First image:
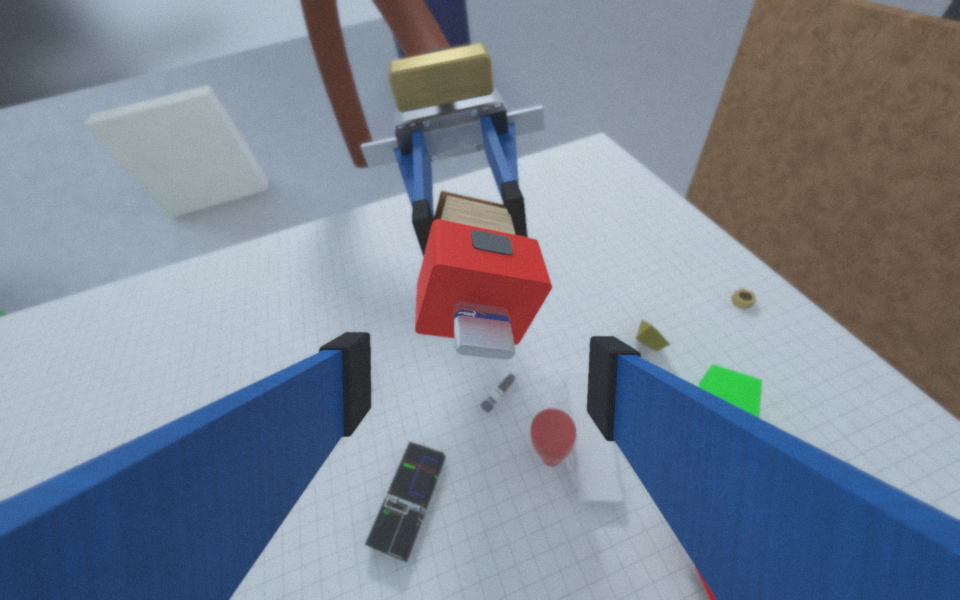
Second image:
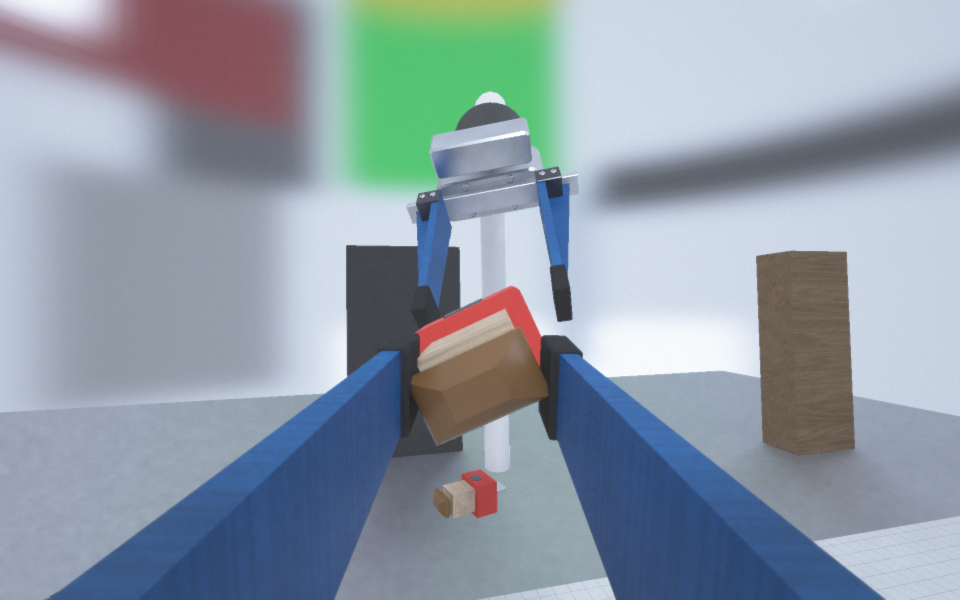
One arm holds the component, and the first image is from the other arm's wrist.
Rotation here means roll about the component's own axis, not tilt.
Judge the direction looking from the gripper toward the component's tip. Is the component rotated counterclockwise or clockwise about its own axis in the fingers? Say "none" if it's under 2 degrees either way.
Counterclockwise

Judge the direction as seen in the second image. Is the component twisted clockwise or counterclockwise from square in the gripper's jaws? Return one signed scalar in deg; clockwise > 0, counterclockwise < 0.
-26
